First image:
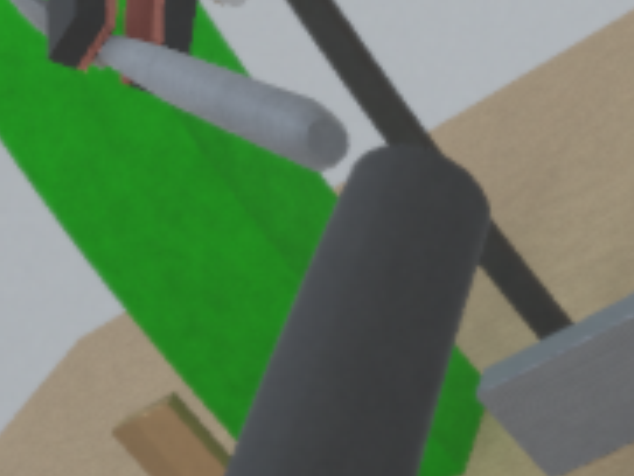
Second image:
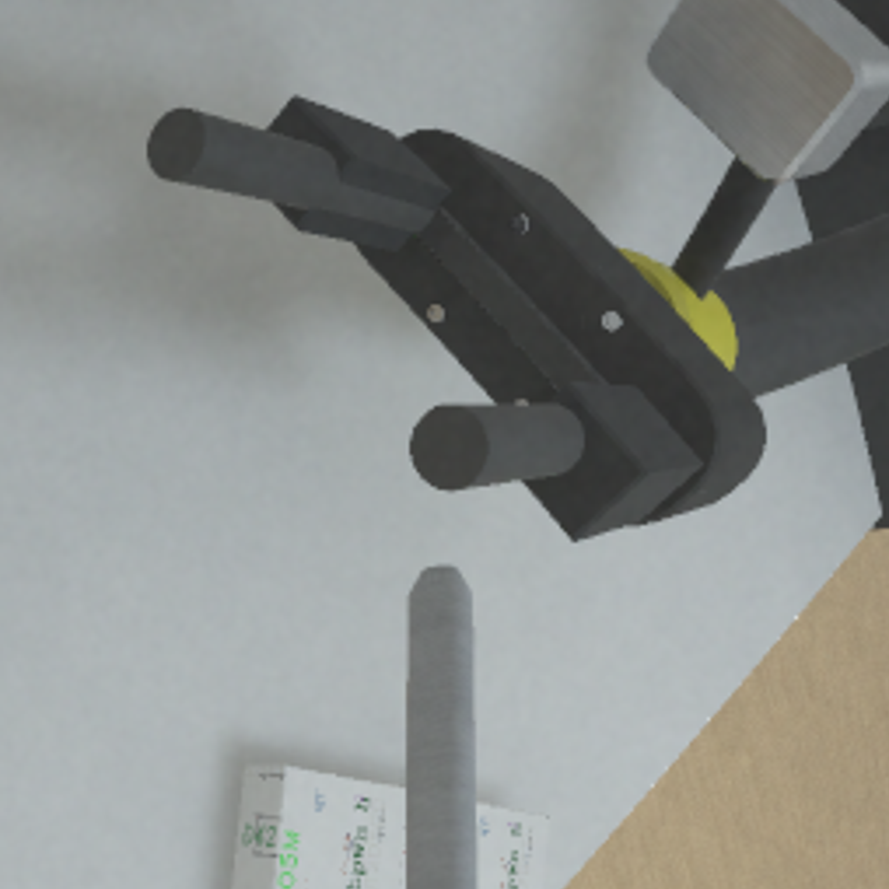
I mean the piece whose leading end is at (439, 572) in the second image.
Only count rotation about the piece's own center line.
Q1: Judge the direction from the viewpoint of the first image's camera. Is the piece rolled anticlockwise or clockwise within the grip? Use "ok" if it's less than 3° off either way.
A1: clockwise
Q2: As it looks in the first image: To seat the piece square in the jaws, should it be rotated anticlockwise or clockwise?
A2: anticlockwise
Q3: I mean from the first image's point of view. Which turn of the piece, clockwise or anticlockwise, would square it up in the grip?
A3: anticlockwise
